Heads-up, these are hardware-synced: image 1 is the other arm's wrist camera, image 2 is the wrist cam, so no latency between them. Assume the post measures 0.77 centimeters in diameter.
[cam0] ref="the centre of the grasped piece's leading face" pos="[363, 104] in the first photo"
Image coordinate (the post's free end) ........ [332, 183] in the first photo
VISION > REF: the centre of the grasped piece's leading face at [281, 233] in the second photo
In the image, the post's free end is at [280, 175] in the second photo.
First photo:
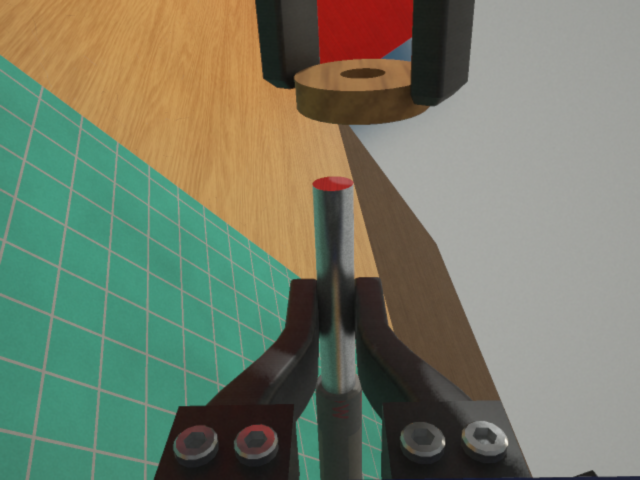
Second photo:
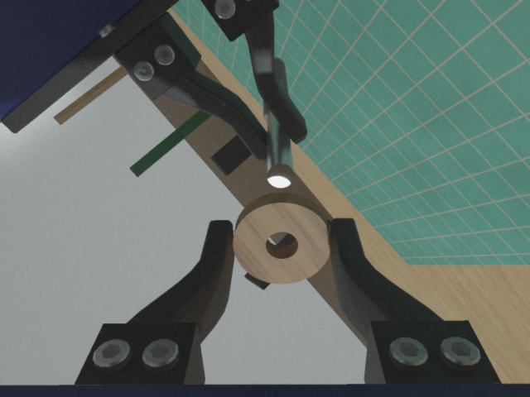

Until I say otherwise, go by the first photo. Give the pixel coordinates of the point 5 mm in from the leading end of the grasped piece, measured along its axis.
[362, 78]
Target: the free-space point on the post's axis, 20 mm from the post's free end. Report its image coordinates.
[329, 71]
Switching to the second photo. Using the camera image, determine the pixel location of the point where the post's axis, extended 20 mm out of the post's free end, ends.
[283, 215]
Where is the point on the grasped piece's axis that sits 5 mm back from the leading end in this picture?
[281, 243]
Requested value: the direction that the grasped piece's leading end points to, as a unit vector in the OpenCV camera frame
[0.03, -0.48, 0.88]
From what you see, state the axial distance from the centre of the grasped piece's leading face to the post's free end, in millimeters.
12.3 mm
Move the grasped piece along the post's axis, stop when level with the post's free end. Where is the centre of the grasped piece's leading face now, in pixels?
[280, 208]
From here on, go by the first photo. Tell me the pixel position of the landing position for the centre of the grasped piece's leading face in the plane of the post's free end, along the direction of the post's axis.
[363, 166]
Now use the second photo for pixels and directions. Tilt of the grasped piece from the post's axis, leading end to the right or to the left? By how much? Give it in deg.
Right, 1.1 deg
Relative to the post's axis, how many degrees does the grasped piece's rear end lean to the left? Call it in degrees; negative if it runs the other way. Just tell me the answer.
1.1
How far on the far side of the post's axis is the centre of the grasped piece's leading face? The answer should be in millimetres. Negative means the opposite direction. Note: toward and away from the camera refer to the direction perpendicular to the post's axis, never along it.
10.9
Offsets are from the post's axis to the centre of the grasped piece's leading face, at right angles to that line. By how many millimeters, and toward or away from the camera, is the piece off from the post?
10.9 mm away from the camera.
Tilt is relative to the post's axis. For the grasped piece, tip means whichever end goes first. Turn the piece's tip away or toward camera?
toward
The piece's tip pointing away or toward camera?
away
